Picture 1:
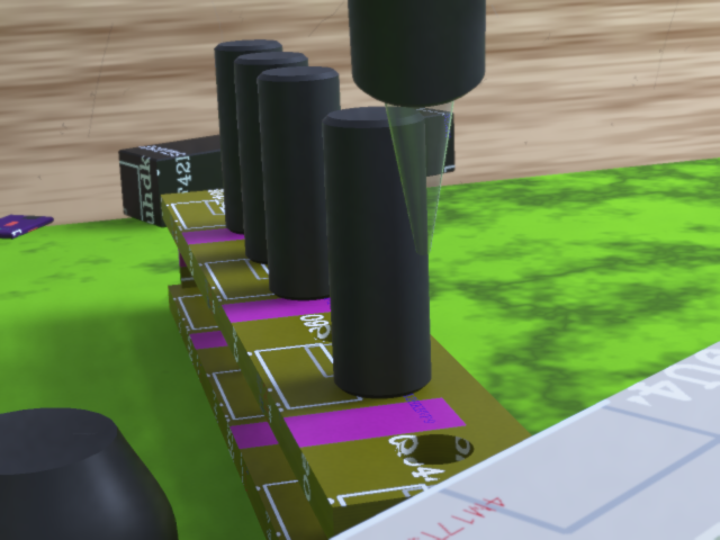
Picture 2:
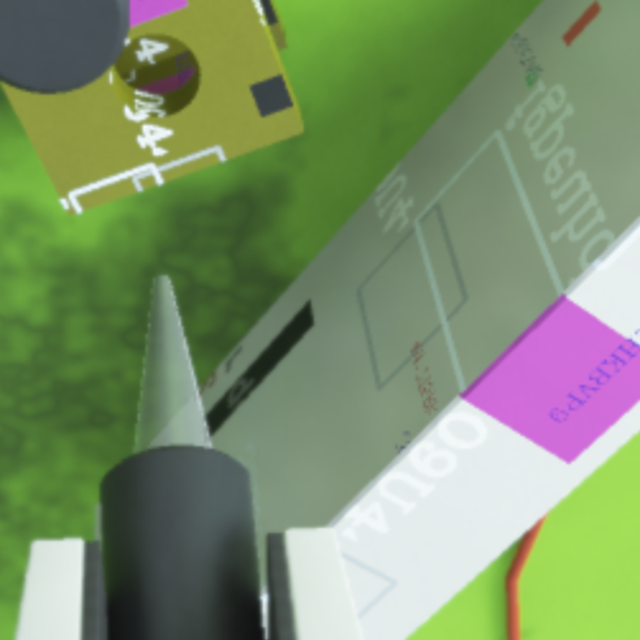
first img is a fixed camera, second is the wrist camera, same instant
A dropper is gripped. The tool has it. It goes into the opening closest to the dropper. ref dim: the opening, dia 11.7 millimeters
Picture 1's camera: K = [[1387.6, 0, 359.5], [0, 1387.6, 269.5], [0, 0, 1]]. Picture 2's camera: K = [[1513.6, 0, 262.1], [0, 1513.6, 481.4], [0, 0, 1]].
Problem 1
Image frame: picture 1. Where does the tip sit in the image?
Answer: (423, 251)
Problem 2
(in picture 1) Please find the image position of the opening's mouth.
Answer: (434, 449)
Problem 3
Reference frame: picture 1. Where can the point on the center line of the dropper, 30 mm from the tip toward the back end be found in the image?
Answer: (418, 54)
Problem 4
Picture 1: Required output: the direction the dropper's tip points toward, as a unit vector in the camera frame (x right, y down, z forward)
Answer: [0.05, 0.80, 0.60]
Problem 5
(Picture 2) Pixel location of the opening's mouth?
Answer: (156, 76)
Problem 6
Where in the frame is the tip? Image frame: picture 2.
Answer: (161, 279)
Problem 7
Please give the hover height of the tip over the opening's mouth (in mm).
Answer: 33 mm
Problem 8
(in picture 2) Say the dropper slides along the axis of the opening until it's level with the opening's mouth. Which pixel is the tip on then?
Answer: (157, 145)
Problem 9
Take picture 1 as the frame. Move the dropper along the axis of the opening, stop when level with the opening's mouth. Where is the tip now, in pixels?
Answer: (429, 476)
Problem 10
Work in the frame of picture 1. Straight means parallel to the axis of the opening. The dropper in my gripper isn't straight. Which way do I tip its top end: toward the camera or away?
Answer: Away from the camera.
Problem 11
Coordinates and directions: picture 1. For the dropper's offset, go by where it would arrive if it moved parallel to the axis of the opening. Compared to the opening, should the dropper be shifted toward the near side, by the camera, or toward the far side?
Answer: Toward the far side, 10 mm.
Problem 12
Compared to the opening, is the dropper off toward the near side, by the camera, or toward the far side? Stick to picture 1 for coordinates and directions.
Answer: Toward the near side, 10 mm.
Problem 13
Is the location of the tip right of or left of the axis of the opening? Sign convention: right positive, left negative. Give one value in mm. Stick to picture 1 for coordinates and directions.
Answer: -1
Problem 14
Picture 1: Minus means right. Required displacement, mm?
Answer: -1 mm
